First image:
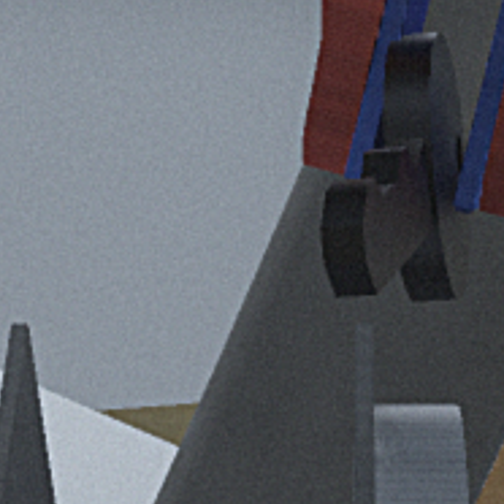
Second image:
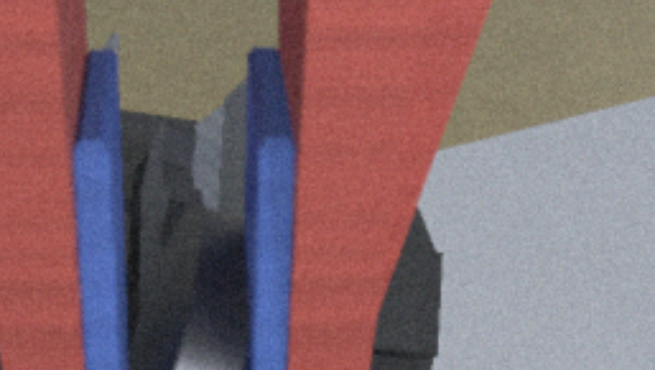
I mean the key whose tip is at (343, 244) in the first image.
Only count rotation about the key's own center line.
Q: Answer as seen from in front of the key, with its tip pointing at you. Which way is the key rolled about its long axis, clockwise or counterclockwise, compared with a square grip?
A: counterclockwise
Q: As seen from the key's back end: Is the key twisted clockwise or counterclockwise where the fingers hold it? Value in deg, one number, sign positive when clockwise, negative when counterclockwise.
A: 18.7
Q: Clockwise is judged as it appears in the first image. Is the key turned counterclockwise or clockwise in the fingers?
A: counterclockwise
